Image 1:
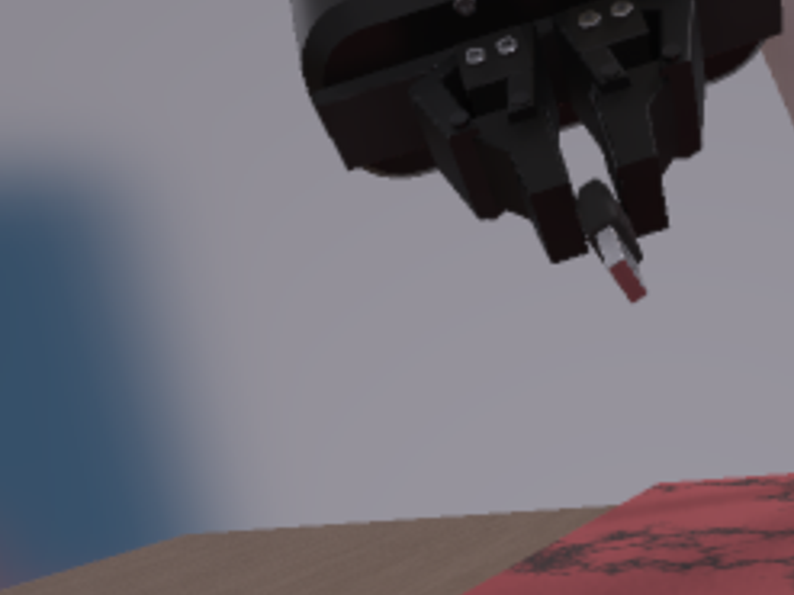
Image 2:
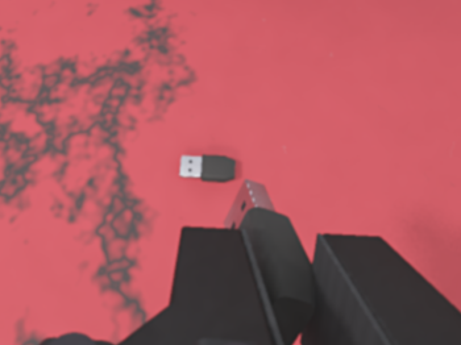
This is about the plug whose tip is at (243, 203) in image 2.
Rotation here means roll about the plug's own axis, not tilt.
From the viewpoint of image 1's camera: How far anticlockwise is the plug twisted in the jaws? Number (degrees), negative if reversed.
+17
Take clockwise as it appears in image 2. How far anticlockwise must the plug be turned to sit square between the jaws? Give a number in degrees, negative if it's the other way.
+17
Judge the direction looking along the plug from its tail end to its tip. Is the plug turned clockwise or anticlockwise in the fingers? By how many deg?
17 degrees clockwise
